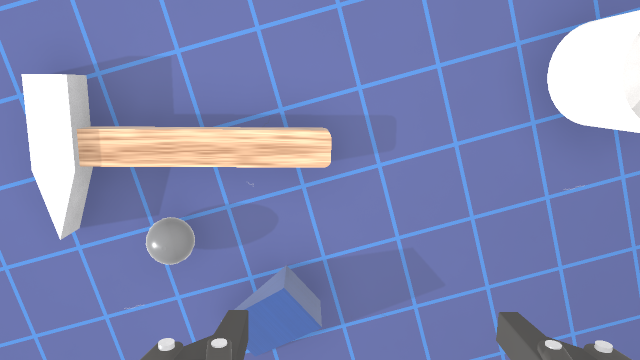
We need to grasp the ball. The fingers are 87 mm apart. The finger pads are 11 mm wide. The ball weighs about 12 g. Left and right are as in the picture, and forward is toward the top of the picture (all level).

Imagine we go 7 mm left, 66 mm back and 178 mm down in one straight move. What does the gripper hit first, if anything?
The wedge
